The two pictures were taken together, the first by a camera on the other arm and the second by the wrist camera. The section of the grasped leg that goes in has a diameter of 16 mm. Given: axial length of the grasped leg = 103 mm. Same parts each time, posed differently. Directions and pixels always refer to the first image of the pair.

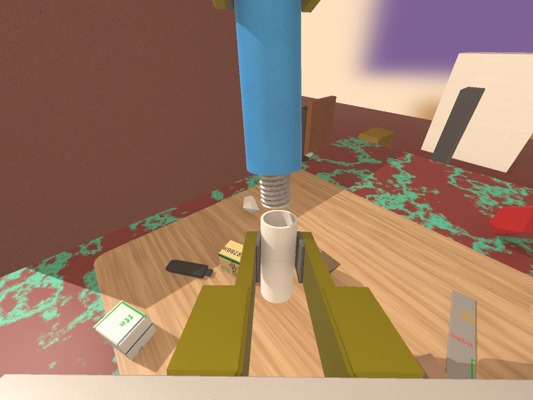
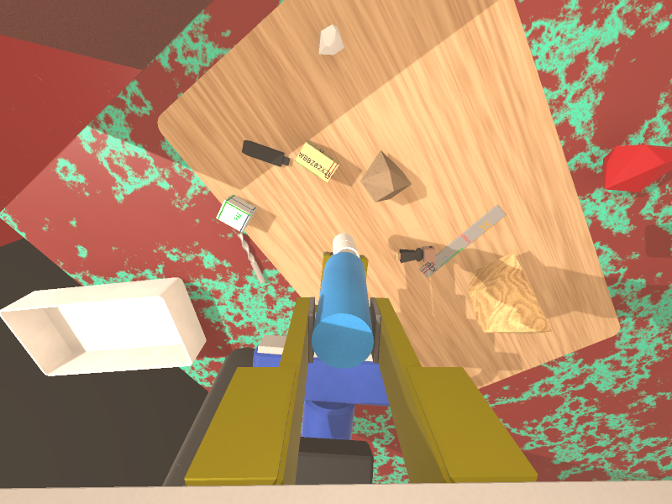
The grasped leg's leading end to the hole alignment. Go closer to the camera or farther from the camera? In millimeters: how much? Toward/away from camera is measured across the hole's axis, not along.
0 mm

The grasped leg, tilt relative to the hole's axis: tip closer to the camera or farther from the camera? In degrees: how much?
0°

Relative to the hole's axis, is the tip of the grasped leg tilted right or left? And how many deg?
right, 4°

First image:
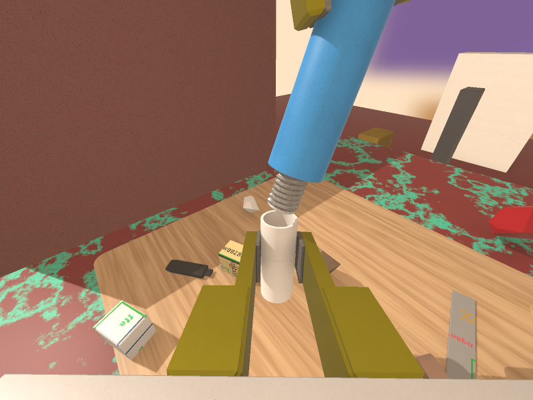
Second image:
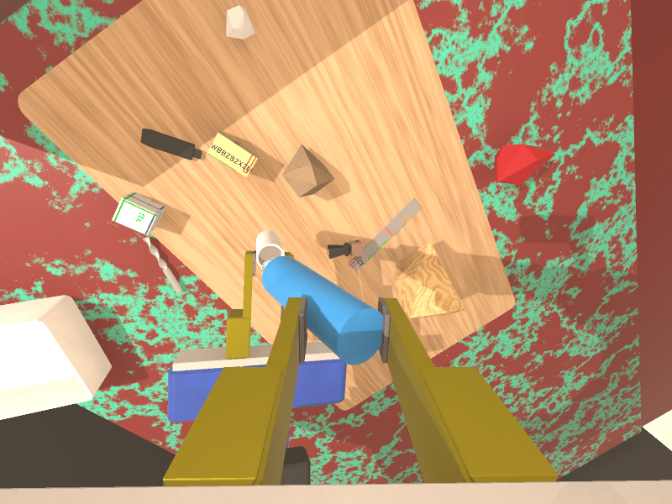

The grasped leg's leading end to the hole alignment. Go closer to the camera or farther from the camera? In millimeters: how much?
farther, 5 mm

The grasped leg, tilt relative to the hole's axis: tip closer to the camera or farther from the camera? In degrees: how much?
closer, 3°

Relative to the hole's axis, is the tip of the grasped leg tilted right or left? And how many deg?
left, 16°

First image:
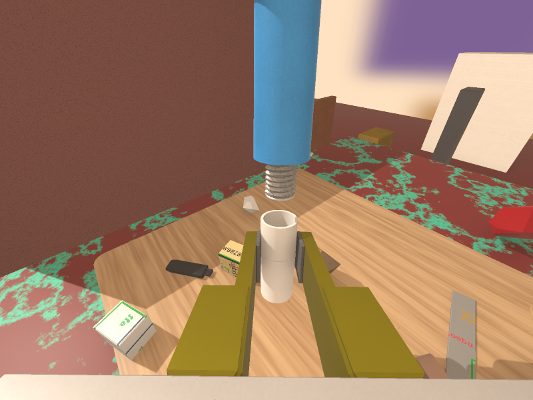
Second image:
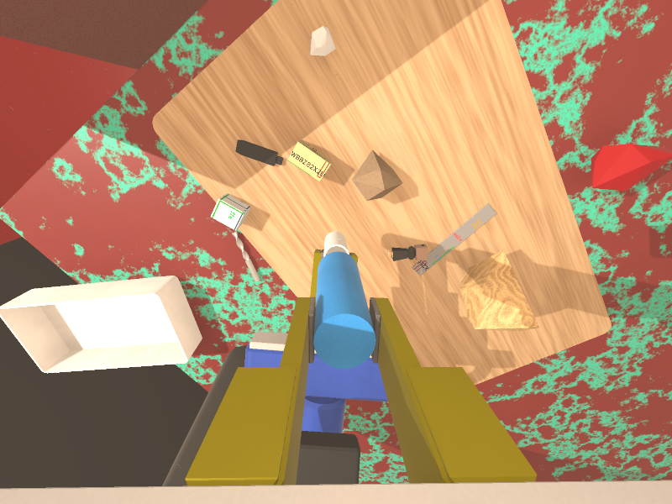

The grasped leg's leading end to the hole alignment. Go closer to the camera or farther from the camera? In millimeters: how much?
0 mm

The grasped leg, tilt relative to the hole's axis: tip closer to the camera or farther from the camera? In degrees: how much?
0°

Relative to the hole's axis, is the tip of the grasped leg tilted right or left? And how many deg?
0°
